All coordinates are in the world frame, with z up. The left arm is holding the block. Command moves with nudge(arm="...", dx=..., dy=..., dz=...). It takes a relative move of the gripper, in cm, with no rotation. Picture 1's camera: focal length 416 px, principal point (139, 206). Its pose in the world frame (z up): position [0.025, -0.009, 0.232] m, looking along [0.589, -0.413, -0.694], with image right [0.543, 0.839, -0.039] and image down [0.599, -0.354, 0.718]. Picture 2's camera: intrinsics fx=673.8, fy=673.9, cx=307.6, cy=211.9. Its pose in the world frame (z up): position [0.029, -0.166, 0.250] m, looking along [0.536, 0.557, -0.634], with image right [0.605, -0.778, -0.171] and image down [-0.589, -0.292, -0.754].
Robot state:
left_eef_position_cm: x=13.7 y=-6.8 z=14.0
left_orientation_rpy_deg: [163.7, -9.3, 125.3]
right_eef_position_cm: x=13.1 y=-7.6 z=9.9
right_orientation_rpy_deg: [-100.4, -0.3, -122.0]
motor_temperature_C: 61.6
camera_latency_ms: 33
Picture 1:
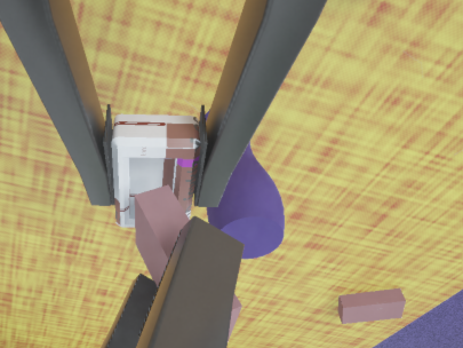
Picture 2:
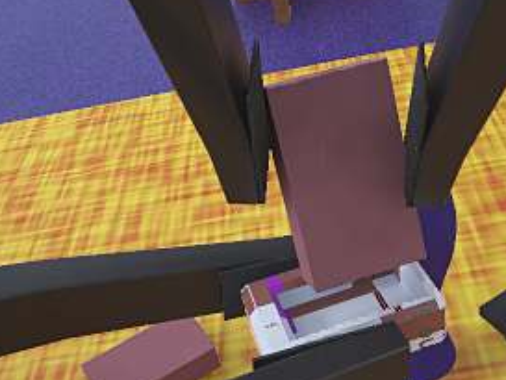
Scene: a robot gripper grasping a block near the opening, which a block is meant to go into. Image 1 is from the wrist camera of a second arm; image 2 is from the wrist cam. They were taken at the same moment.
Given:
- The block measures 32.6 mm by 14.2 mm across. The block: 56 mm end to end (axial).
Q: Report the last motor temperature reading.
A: 61.6 C

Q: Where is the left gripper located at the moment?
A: x=13.7 y=-6.8 z=14.0

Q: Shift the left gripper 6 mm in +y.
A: nudge(arm="left", dx=0.0, dy=0.6, dz=0.0)
